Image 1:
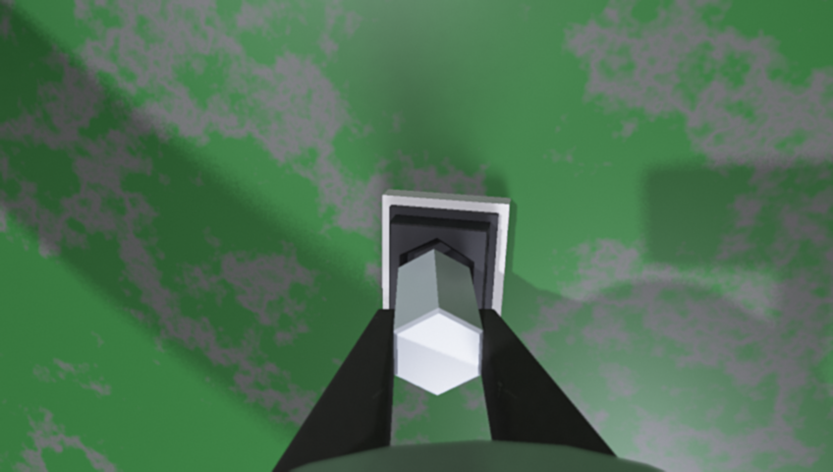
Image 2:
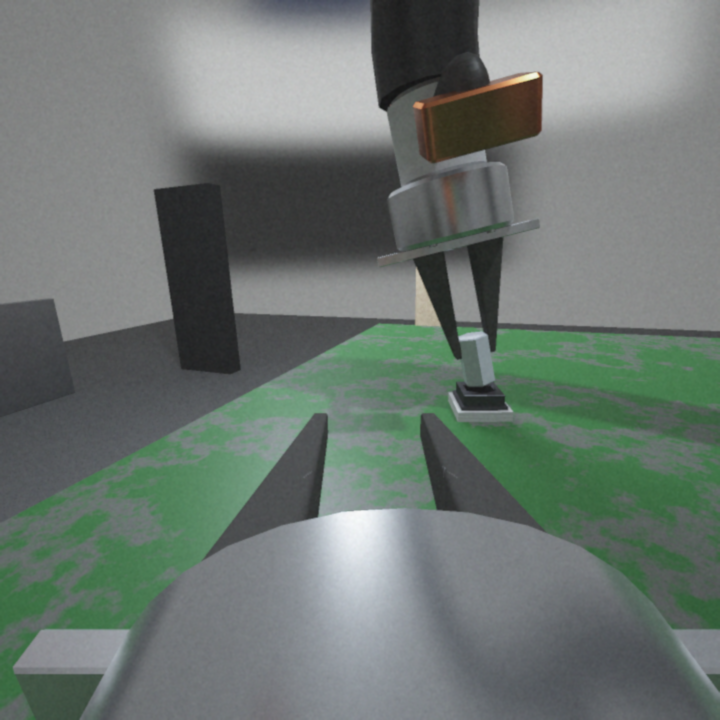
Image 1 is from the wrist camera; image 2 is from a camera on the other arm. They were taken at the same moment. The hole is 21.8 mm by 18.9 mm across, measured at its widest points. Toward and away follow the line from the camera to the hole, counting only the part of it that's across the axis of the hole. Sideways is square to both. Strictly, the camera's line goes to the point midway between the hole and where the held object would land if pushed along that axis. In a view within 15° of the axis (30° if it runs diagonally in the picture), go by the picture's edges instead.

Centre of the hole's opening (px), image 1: [435, 278]
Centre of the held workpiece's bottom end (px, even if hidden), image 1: [433, 285]
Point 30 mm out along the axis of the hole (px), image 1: [412, 331]
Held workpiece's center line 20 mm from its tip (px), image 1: [435, 322]
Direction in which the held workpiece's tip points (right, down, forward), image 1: [0.00, -0.35, 0.94]
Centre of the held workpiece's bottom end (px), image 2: [479, 381]
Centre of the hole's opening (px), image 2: [479, 387]
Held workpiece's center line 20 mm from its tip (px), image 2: [474, 354]
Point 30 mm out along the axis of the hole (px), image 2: [481, 345]
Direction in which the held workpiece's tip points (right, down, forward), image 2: [0.23, 0.94, 0.23]
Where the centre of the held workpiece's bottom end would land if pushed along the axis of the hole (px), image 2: [479, 387]
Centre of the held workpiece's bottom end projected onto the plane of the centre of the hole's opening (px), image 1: [436, 278]
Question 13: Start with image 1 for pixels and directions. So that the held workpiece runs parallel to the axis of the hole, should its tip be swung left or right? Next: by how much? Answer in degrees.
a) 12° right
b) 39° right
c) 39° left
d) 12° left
a
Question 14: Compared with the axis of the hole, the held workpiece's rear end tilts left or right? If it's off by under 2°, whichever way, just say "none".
Right
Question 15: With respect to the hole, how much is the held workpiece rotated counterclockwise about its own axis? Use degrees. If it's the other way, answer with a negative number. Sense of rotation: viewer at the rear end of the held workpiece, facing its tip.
1
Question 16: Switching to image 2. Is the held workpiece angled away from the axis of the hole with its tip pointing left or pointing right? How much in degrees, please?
12° right
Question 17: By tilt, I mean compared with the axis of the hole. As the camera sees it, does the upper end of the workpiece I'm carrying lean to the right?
No
